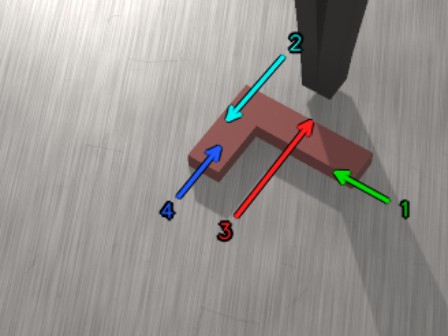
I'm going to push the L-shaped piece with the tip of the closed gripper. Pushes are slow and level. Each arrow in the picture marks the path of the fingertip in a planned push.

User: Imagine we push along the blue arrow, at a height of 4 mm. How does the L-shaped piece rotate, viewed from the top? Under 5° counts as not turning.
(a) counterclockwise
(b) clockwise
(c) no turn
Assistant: b
